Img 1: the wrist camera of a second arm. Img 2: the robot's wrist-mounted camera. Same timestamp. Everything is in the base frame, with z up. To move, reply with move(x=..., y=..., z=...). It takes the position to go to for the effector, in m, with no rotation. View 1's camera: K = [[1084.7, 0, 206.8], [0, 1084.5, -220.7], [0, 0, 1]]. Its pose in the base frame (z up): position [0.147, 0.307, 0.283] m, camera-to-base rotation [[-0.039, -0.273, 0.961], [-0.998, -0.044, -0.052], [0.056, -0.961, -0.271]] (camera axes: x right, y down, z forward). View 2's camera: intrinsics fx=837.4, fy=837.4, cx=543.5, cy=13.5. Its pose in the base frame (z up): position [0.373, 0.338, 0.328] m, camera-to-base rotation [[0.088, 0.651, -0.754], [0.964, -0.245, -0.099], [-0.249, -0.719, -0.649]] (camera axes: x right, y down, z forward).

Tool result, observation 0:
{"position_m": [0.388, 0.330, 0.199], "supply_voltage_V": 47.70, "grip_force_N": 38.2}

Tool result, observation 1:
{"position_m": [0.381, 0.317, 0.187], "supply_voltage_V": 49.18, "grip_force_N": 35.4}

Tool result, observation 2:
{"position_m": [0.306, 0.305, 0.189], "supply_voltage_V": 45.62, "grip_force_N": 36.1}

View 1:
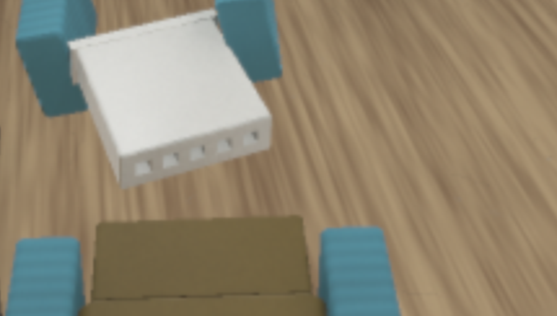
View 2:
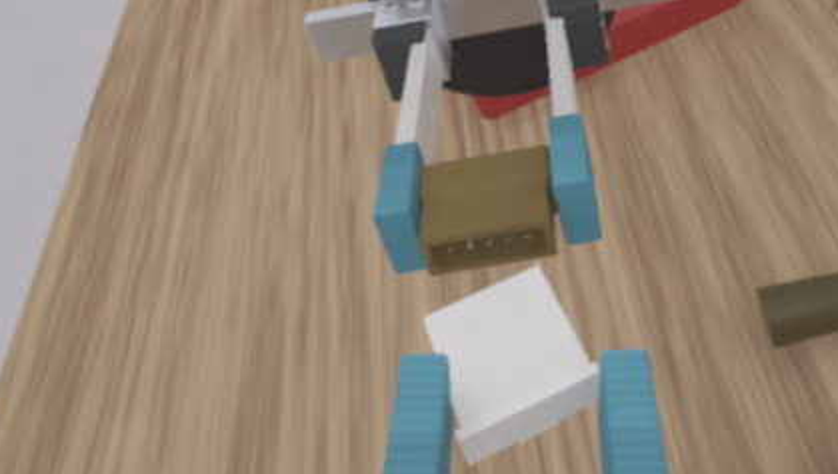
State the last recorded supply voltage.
45.62 V
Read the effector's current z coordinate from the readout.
0.189
